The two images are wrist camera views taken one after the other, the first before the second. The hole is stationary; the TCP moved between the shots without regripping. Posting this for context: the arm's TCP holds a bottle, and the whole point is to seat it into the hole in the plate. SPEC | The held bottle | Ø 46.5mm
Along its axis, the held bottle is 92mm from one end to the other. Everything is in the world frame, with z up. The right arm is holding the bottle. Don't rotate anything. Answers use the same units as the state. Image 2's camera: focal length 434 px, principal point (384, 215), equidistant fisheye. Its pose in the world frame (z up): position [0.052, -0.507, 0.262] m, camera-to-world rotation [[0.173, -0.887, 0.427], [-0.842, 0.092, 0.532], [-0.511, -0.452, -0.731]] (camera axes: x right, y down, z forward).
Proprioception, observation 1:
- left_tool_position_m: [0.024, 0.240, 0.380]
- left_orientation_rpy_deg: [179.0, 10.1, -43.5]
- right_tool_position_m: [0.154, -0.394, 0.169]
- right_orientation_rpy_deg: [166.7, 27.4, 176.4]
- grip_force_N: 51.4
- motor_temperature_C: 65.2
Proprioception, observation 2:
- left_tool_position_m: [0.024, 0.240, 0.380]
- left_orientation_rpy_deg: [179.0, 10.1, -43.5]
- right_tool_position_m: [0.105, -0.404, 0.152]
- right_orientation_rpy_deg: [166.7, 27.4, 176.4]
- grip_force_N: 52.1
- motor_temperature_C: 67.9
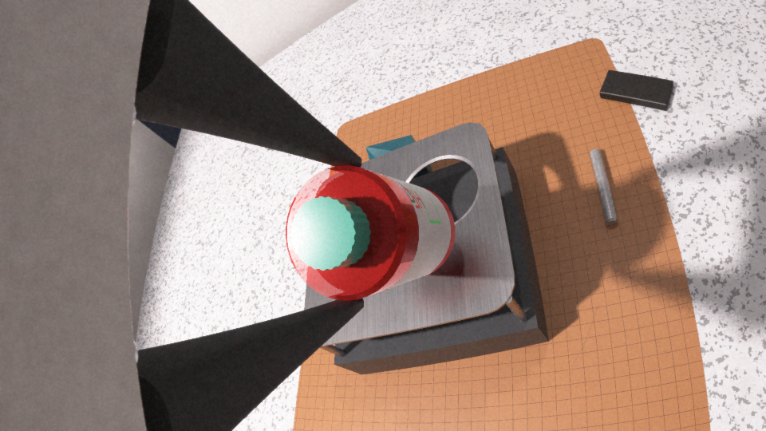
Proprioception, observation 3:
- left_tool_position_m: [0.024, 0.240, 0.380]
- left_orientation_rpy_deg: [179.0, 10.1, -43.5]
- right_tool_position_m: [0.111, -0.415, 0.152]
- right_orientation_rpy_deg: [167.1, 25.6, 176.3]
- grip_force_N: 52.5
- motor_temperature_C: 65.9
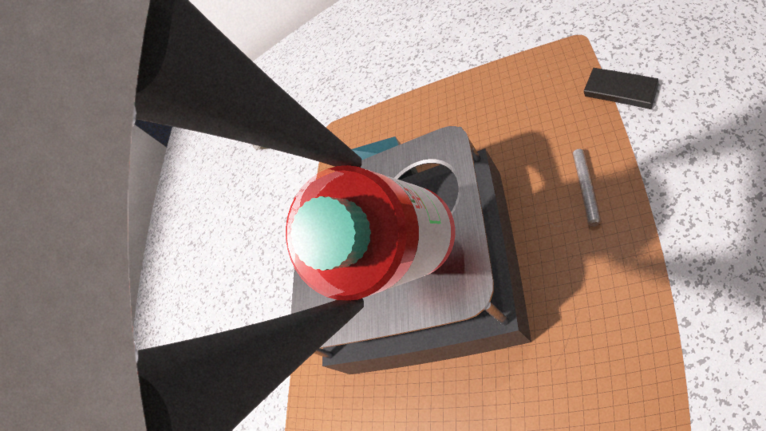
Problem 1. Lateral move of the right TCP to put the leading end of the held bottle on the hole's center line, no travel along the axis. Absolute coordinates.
[0.145, -0.403, 0.152]

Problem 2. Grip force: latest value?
52.5 N

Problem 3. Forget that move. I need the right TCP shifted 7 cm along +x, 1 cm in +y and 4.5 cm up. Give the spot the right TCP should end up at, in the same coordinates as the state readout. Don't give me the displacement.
[0.181, -0.405, 0.197]
